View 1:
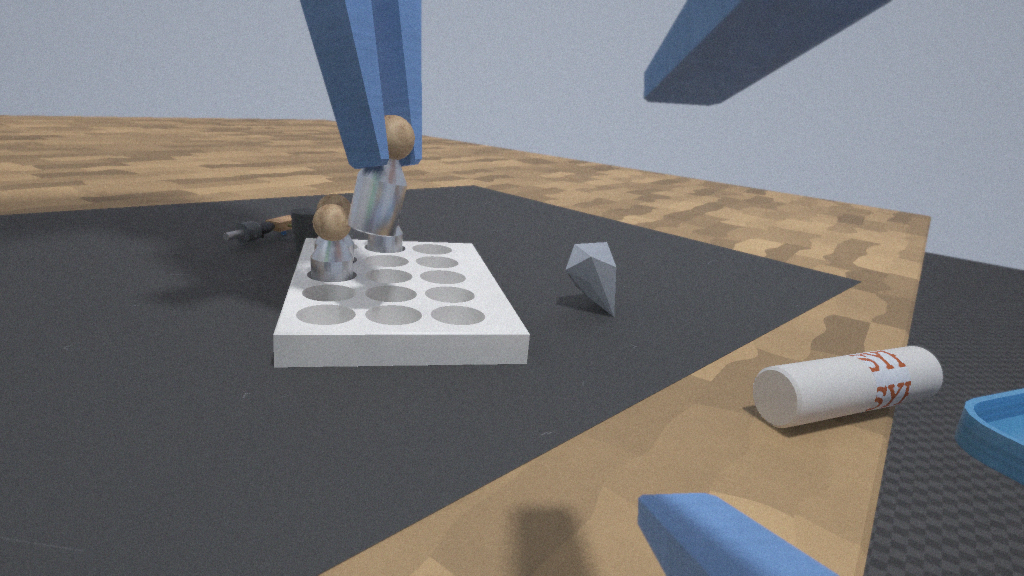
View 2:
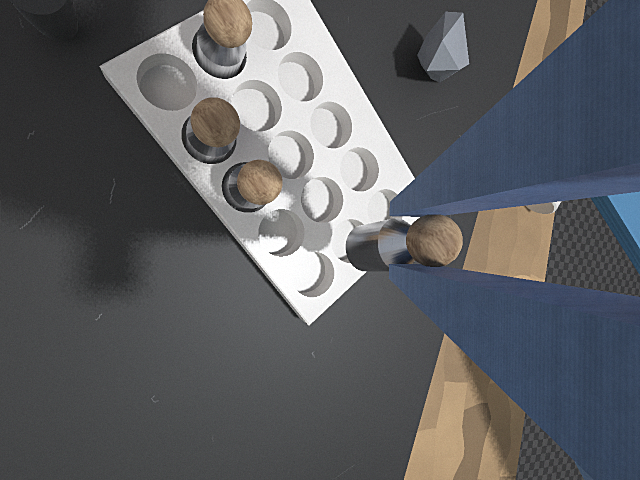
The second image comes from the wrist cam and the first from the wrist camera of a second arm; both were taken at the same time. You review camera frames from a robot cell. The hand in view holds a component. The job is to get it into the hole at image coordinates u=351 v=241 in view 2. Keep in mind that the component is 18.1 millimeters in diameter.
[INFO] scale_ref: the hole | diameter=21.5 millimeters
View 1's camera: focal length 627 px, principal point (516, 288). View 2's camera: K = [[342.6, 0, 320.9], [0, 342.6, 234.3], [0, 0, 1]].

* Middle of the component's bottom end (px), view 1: (371, 229)
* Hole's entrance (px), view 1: (393, 314)
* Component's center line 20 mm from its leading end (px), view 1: (383, 177)
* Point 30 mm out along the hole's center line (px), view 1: (396, 238)
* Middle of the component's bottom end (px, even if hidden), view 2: (364, 248)
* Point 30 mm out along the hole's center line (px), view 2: (385, 246)
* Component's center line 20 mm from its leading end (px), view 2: (399, 244)
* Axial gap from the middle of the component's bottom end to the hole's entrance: 31.4 mm
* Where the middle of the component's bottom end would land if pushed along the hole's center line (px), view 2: (330, 242)
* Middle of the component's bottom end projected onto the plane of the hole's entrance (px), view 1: (369, 308)

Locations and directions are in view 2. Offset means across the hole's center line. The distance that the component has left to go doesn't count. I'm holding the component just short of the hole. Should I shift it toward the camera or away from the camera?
I should shift it away from the camera.

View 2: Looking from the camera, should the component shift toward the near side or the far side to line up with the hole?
Far side

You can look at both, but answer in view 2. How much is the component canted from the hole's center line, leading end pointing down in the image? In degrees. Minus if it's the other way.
10

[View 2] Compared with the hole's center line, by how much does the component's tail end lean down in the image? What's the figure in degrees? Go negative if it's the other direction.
-10

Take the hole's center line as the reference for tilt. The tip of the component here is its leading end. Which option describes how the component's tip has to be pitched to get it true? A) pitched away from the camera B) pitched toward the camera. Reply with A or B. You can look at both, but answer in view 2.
A

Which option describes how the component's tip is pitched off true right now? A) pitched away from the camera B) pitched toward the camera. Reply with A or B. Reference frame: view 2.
B

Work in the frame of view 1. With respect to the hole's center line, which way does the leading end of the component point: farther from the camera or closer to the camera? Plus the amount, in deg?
3° closer

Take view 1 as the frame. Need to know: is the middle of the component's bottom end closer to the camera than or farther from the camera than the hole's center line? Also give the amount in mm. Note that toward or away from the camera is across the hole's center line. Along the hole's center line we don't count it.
6.0 mm farther

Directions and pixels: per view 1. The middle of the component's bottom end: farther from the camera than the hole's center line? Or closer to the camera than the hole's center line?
Farther
